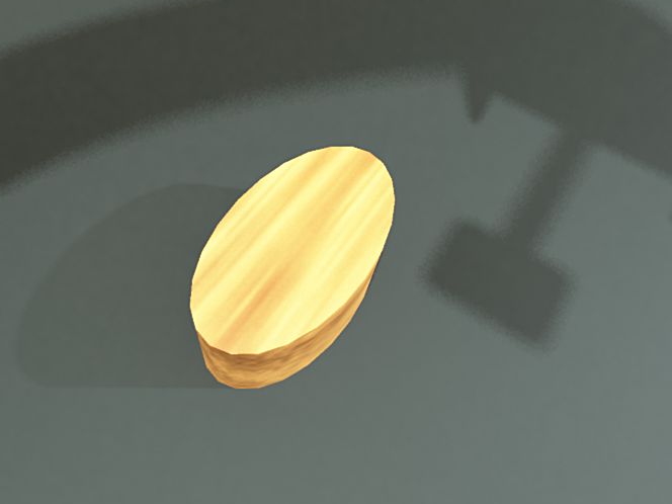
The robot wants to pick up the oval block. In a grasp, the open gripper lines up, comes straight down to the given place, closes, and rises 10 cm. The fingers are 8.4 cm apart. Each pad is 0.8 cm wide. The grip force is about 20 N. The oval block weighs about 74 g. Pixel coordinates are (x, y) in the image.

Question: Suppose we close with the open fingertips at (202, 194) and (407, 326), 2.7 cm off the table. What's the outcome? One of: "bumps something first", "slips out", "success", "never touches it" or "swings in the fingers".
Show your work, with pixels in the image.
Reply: Way in: clear.
The fingers overlap it by 0.7 cm from their tips.
Width at the pads: 4.9 cm
Once gripped, the pads press on it head-on.
Weight: about 74 g
Center of mass: (296, 263), 0.2 cm horizontally from the middle of where it's gripped
The pads can hold that.
Answer: success
